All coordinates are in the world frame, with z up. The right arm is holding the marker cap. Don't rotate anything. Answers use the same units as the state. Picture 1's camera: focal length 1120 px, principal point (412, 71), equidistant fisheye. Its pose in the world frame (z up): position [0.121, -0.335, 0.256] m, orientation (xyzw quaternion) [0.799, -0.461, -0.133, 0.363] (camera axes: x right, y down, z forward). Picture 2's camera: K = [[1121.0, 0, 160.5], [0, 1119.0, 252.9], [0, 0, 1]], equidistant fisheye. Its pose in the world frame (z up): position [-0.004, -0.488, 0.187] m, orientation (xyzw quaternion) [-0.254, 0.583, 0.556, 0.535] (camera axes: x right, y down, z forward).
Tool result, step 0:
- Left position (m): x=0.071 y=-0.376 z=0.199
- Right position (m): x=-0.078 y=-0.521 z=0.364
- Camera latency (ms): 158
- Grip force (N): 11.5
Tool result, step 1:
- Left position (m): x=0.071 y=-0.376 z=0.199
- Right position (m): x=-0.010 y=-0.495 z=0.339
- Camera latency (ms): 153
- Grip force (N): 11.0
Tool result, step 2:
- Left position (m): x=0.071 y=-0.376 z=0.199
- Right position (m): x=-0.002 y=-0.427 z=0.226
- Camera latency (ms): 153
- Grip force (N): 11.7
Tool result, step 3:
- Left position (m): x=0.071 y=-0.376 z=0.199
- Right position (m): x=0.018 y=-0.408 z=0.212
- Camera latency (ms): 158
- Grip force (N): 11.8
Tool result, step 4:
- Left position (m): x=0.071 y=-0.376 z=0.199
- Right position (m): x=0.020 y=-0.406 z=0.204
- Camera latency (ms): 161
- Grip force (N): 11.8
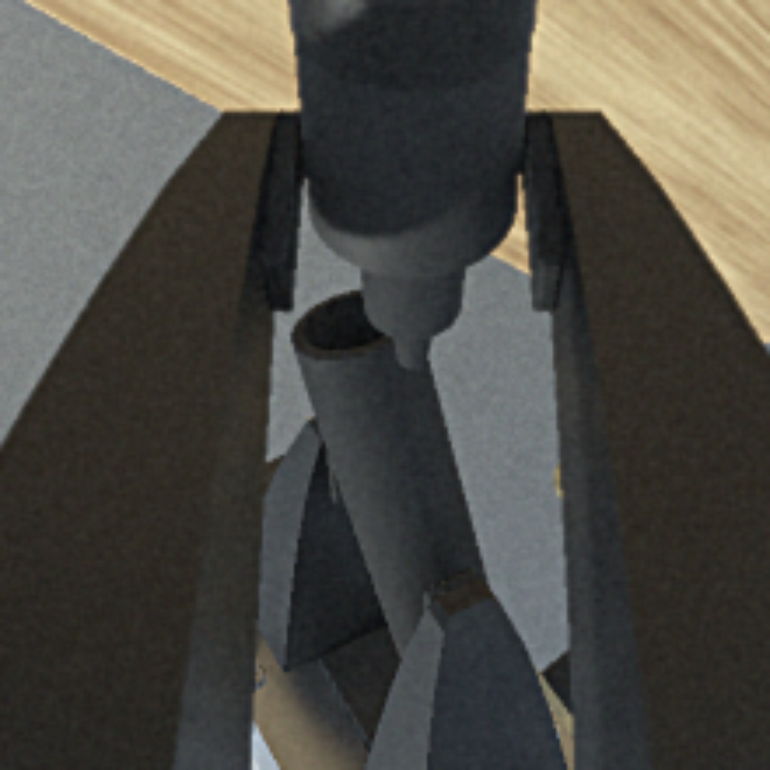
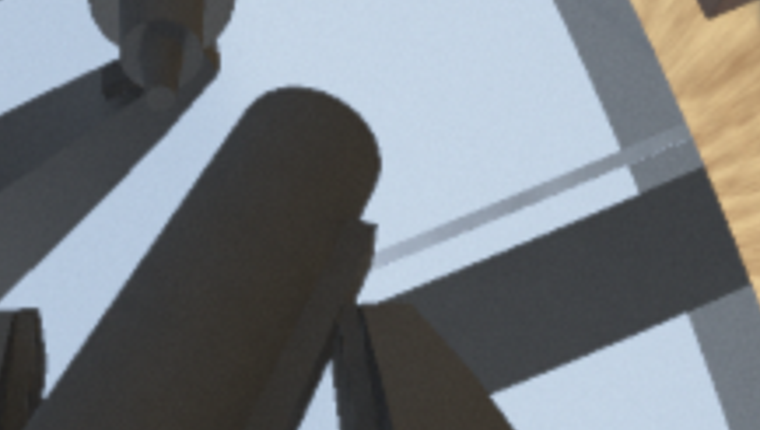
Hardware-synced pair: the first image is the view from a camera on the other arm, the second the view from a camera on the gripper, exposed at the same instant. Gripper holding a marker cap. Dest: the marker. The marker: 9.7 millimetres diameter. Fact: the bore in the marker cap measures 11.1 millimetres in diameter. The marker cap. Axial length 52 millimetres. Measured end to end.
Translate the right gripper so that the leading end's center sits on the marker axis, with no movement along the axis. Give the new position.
x=0.024 y=-0.409 z=0.217
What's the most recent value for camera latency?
161 ms
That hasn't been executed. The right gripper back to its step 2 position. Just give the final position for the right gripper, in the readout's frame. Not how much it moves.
x=-0.002 y=-0.427 z=0.226
